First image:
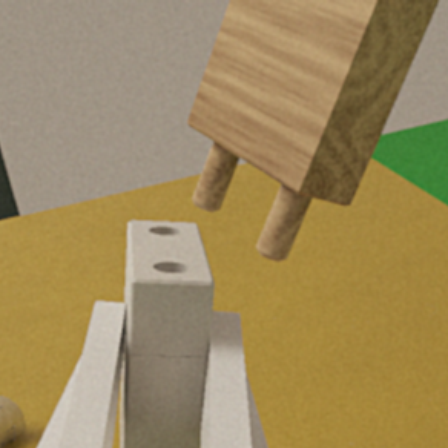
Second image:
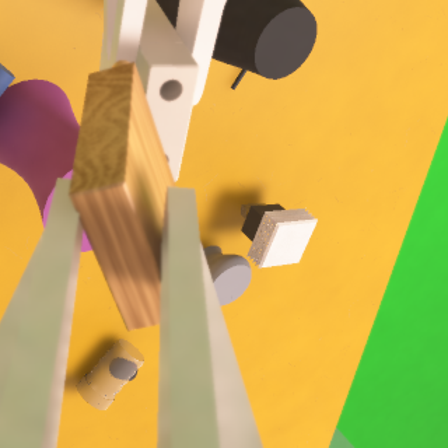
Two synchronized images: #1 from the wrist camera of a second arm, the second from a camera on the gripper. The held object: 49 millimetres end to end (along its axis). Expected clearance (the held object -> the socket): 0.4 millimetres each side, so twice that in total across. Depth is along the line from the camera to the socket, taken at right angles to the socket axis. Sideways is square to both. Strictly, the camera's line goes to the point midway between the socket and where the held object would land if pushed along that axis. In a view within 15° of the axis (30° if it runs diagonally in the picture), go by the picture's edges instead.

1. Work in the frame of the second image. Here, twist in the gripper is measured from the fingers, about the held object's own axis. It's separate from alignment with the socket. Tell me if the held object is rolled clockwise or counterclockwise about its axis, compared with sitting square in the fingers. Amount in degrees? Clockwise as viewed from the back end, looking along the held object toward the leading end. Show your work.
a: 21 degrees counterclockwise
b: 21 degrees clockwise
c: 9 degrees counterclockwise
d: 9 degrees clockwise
Across its leading end, its midline runs from (126, 110) to (146, 105)
Square in the fingers, that would run from (126, 106) to (146, 108)
So it's rolled about 21° counterclockwise
Answer: a
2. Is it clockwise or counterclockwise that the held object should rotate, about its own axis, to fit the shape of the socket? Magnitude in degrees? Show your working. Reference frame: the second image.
Across its leading end, its midline runs from (126, 110) to (146, 105)
Matched to the socket, that would run from (126, 106) to (146, 109)
So it's rolled about 25° counterclockwise
Answer: clockwise, 25 degrees
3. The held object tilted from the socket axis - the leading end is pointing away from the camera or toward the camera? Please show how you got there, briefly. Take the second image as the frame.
Leading end at (136, 107)
30 mm back along its center line: (130, 193)
If it were straight, that would be at (179, 193)
The difference has a component of 18.8 px toward the camera
At about 4.56 px/mm, that's 18.8 / 4.56 = 4.1 mm
Its back end leans asin(4.1 / 30) = 8° that way, so its leading end points away from the camera
Answer: away
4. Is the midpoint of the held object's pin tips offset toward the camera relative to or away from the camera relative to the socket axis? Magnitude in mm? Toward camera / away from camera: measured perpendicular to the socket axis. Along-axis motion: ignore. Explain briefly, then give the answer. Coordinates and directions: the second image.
The second image: leading end at (136, 107), socket at (164, 127)
The first image: leading end at (235, 231), socket at (167, 248)
Let g be the gap along the axis, d the offset away from the second image's camera, and s the offset to the right in the second image
s ≈ -3.2 mm
In the second image it looks -6.1 mm out along the axis: 0.58 g + 0.82 d + 0.01 s = -6.1
In the first image it looks 2.8 mm out along the axis: 0.96 g + 0.24 d - 0.18 s = 2.8
Solving: g = 5.1 mm, d = -11.0 mm
Answer: toward, 11.0 mm
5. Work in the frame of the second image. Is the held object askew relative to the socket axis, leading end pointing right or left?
right
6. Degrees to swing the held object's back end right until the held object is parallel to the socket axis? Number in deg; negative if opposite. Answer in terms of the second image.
+14
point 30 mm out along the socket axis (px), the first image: (180, 27)
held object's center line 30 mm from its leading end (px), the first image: (323, 7)
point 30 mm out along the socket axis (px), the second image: (208, 210)
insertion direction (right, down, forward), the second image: [-0.26, -0.62, 0.74]
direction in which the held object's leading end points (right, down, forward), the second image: [0.02, -0.62, 0.78]
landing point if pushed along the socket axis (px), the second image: (130, 95)
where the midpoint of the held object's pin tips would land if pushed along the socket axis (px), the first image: (232, 267)
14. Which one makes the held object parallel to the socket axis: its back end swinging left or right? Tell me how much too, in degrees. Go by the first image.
left, 16 degrees
